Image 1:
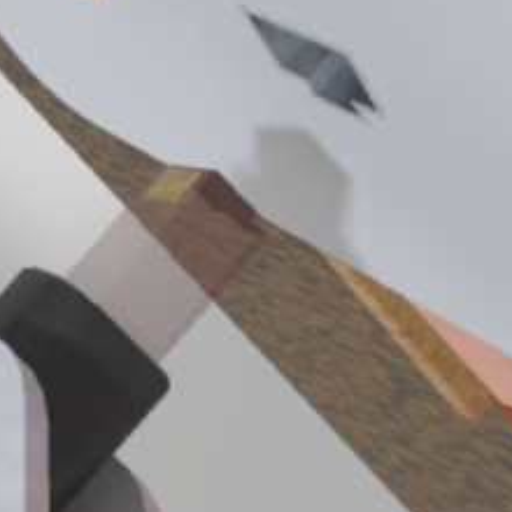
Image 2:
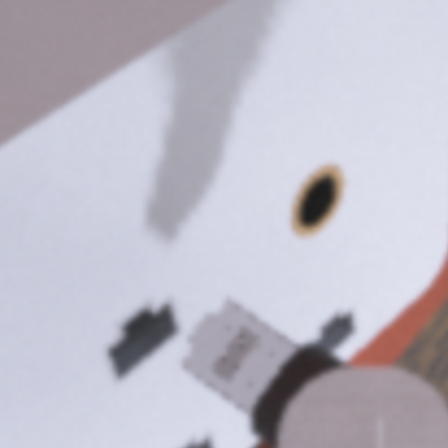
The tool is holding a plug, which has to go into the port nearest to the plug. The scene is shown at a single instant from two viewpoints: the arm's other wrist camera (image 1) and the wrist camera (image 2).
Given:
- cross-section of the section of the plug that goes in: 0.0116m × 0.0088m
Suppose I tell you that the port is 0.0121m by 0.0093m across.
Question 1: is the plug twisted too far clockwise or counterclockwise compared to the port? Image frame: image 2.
counterclockwise
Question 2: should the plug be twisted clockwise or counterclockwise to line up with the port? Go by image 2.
clockwise
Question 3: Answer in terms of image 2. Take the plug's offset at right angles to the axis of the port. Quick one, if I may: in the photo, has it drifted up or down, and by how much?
Up, 6.1 mm
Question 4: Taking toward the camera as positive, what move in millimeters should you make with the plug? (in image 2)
-3.4 mm
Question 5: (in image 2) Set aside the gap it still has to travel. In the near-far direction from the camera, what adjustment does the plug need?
Move it farther from the camera.
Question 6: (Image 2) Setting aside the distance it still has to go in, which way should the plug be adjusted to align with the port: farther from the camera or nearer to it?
Farther
